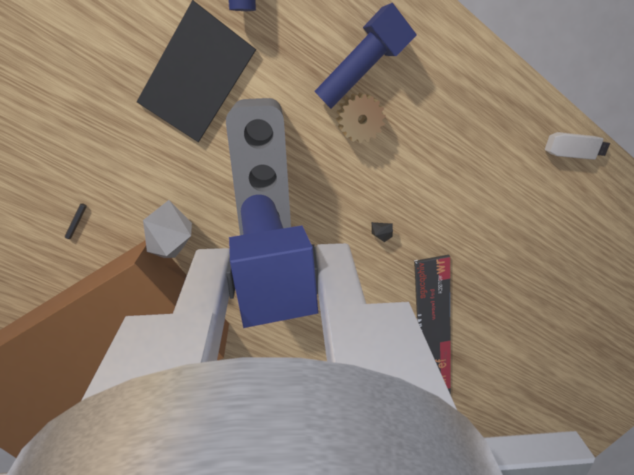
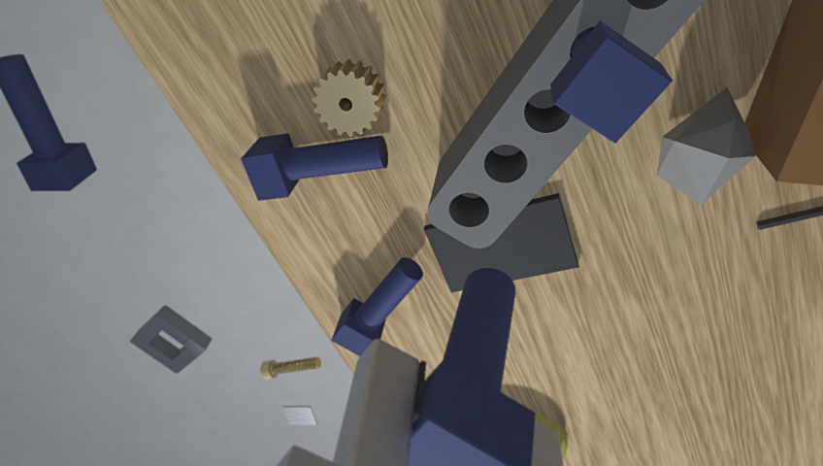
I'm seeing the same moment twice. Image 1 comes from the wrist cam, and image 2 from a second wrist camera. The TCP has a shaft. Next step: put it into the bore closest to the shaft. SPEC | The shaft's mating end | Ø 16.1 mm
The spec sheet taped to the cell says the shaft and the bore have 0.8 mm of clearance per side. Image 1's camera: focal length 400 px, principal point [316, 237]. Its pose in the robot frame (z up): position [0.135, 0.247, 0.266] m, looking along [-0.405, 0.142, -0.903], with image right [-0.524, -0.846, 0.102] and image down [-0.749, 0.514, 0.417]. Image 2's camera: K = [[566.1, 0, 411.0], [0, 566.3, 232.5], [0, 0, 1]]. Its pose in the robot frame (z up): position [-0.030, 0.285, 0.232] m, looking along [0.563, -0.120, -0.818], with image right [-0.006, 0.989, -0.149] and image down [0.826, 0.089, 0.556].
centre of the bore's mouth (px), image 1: [262, 178]
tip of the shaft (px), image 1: [258, 211]
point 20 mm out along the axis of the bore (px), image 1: [262, 187]
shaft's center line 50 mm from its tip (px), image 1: [270, 262]
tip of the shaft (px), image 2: [489, 289]
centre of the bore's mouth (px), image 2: [505, 164]
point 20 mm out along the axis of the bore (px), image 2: [504, 187]
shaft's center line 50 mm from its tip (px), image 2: [463, 411]
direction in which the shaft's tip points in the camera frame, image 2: [0.24, -0.50, 0.83]
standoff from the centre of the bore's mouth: 0.075 m
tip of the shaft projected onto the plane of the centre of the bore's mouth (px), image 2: [496, 175]
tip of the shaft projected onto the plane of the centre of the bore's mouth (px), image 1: [262, 168]

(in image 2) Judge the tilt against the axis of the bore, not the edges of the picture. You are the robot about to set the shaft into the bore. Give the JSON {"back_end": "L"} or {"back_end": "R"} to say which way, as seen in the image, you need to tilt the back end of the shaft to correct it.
{"back_end": "R"}

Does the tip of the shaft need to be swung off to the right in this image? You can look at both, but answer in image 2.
No.

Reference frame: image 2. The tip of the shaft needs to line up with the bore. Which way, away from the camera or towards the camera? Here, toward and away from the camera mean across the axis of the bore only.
towards

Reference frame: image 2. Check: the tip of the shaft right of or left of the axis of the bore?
left

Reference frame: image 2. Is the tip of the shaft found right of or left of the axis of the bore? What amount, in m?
left, 0.004 m

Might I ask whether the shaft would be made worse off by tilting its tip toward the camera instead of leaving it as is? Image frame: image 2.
No
